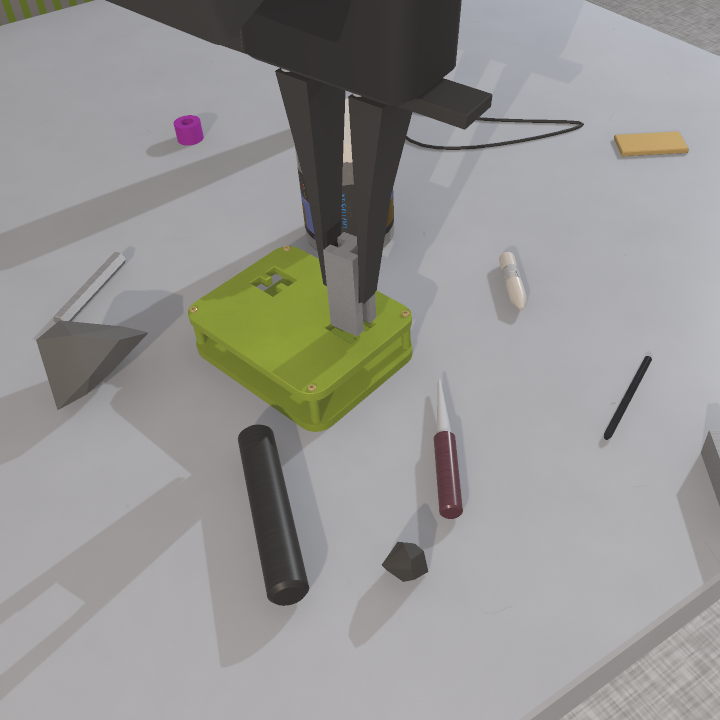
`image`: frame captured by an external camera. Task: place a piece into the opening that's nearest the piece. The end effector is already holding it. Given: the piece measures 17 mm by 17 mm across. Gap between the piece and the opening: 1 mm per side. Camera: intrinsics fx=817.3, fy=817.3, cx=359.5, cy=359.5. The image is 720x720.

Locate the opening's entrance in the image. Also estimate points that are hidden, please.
[349, 325]

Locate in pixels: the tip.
[353, 321]

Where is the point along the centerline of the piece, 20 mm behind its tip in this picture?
[351, 291]

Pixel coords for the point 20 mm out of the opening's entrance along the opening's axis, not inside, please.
[347, 296]

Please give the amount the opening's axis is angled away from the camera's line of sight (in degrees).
48

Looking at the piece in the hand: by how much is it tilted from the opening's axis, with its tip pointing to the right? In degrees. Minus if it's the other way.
0

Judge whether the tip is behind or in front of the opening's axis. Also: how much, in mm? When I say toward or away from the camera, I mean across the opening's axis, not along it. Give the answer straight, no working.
4.3 mm in front

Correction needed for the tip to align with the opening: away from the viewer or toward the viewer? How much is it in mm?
4.3 mm away

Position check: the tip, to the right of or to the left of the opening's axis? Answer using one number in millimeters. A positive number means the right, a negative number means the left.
+2.2

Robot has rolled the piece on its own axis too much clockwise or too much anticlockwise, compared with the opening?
anticlockwise

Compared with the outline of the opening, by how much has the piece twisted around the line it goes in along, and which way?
Anticlockwise, 8°.

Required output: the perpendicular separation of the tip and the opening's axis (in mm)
4.8
